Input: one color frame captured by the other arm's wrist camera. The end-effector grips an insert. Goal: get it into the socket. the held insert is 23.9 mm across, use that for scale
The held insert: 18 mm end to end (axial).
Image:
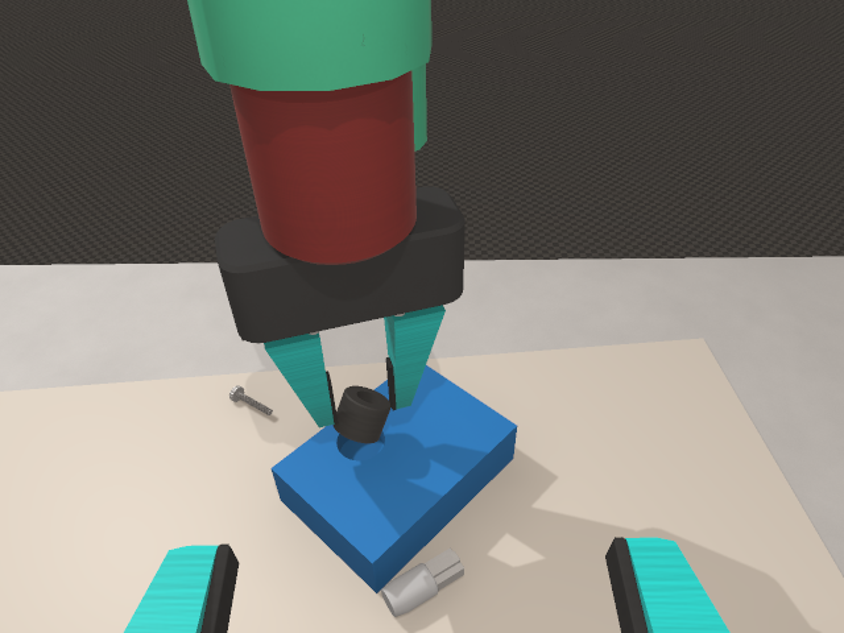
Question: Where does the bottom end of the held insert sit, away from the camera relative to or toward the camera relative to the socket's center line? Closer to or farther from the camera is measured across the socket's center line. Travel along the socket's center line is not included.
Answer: toward
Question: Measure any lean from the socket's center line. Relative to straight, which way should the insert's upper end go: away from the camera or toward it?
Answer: Its upper end should go toward the camera.
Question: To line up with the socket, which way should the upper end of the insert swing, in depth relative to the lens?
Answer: Toward the lens
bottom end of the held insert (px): [356, 430]
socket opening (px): [360, 440]
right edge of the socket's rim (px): [384, 436]
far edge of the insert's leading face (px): [350, 417]
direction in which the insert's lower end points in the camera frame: [-0.35, 0.90, 0.25]
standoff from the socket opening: 13.4 mm
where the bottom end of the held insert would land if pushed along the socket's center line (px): [358, 447]
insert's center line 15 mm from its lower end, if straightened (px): [353, 409]
